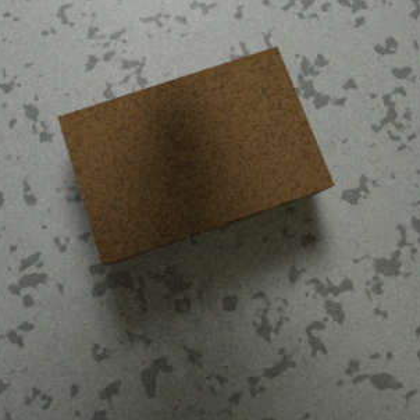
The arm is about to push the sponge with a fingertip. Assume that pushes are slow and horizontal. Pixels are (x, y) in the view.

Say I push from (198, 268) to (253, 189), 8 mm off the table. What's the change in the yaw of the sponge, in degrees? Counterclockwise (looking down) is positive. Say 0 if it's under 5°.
18
